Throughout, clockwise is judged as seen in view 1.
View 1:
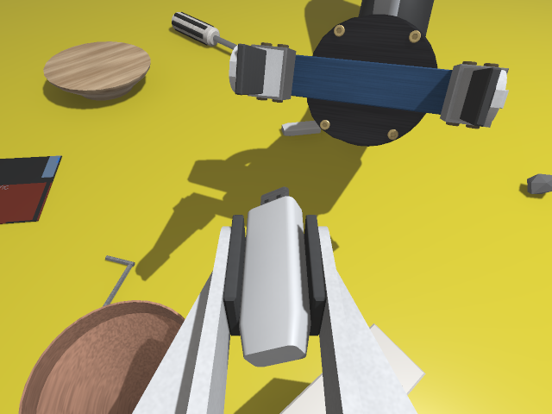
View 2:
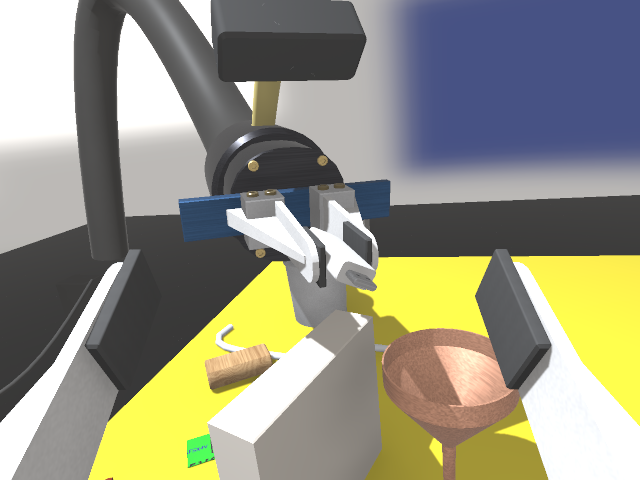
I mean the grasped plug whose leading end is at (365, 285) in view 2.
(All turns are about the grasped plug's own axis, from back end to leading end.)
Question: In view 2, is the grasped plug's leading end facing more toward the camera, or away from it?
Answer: toward
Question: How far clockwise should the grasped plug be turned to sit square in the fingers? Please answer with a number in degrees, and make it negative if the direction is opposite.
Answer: 28
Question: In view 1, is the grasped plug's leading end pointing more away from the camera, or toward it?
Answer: away
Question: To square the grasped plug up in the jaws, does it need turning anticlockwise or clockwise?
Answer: clockwise
